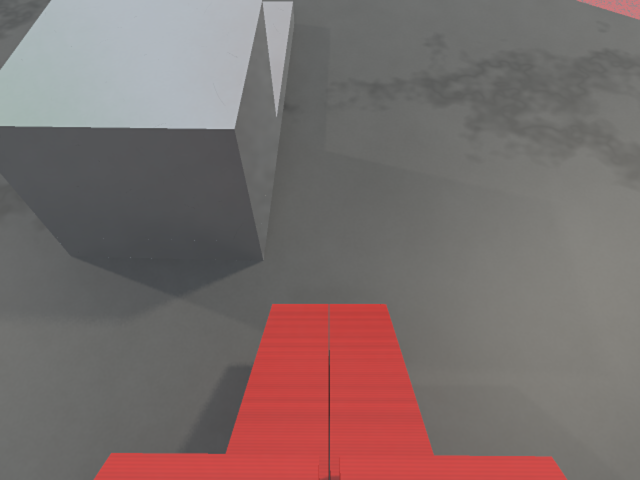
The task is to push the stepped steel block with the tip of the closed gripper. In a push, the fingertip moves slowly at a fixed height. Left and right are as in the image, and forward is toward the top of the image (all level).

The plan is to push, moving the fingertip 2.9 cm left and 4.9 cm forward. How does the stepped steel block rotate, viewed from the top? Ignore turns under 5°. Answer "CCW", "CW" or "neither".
neither

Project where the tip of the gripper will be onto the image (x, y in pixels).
(227, 188)

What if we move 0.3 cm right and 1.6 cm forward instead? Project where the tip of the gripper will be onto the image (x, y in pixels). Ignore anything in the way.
(339, 289)

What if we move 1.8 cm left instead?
(248, 351)
